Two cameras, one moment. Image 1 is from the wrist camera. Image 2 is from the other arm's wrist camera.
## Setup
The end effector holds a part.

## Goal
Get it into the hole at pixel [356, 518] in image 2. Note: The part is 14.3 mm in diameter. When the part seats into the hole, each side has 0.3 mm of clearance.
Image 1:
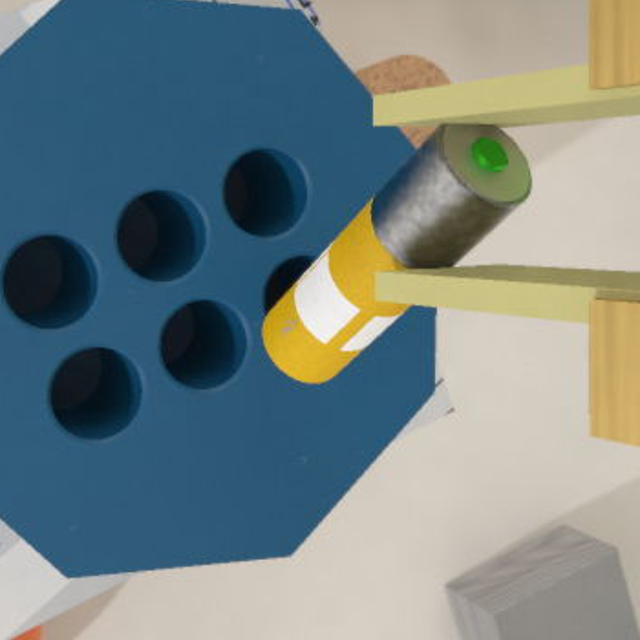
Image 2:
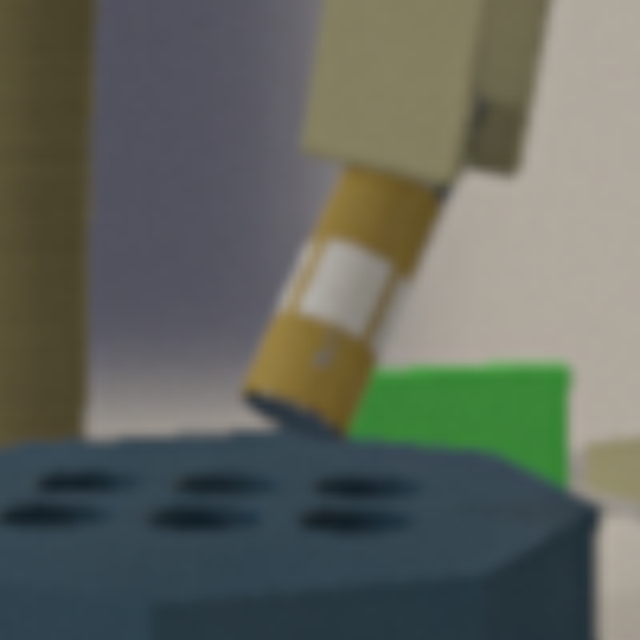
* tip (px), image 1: x=302, y=343
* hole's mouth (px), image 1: x=306, y=299
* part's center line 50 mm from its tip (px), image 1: x=486, y=158
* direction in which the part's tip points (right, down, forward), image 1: [-0.44, 0.51, 0.74]
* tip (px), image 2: x=291, y=418
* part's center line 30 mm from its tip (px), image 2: x=382, y=214
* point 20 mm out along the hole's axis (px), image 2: x=357, y=362
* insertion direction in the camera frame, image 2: [-0.01, 1.00, 0.09]
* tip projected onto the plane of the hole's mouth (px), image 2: x=291, y=523
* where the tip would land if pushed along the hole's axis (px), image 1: x=272, y=334
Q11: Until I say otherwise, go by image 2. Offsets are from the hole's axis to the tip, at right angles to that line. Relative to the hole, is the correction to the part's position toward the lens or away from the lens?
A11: Away from the lens
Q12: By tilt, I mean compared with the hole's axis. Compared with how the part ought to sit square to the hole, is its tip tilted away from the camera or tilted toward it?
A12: Toward it
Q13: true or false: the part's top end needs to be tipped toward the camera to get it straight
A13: true
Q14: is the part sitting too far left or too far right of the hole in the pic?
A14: too far left
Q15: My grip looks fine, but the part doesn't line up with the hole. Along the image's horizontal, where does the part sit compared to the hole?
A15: To the left of it.
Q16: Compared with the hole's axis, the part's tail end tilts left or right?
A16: right
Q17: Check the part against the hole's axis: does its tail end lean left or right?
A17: right
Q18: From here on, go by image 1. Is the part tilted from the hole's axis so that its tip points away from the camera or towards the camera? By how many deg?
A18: towards, 1 deg
